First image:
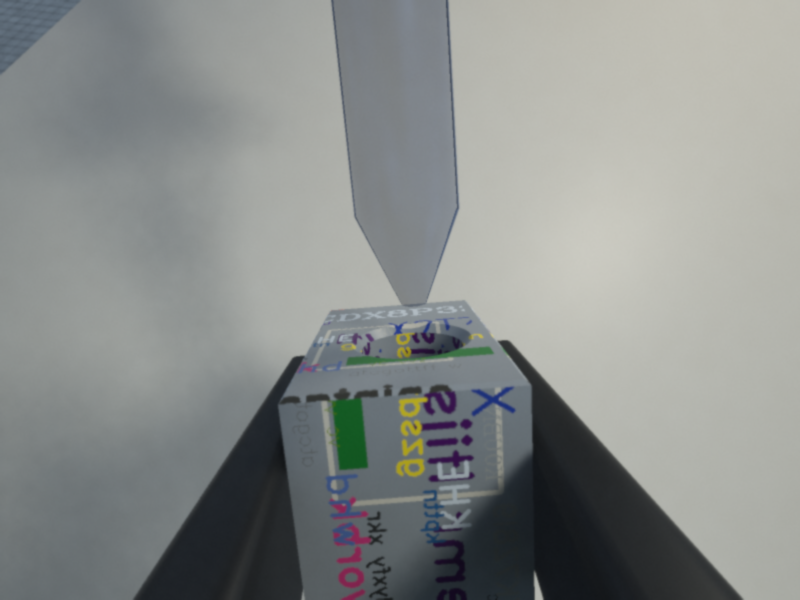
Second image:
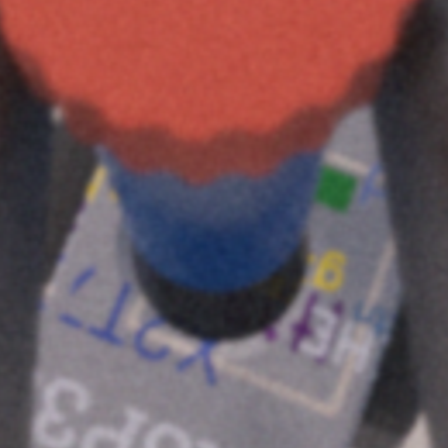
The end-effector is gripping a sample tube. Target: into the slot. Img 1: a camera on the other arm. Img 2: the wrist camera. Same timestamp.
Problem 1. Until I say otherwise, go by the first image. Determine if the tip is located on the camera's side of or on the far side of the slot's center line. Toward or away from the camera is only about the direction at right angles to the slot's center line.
camera's side
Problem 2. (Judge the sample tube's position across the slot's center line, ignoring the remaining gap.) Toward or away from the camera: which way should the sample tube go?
Away from the camera
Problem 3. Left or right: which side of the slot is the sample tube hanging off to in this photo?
right
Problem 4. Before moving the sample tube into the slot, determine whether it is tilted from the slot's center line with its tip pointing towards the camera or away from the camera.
away
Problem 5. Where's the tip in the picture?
(413, 303)
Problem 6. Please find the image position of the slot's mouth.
(411, 338)
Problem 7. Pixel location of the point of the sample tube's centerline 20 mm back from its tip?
(404, 186)
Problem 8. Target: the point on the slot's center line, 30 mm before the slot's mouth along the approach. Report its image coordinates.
(399, 169)
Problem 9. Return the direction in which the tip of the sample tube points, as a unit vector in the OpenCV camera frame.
[0.08, 0.97, 0.25]
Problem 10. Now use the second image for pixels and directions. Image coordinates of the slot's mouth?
(220, 246)
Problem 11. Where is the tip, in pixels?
(217, 218)
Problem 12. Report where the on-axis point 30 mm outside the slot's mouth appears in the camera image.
(208, 209)
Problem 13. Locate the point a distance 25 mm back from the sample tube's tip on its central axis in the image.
(215, 171)
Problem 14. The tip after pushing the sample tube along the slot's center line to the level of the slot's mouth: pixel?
(219, 226)
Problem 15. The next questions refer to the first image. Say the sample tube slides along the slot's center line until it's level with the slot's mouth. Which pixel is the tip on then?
(416, 341)
